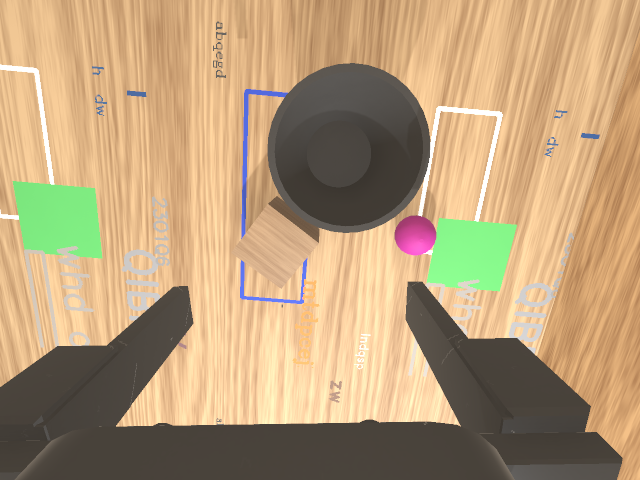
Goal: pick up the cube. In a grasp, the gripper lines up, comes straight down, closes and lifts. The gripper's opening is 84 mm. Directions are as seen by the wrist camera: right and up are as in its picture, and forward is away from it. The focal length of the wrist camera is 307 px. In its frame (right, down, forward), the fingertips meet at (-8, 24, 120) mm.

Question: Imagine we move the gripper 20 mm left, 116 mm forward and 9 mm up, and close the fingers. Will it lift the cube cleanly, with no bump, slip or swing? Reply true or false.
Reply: false
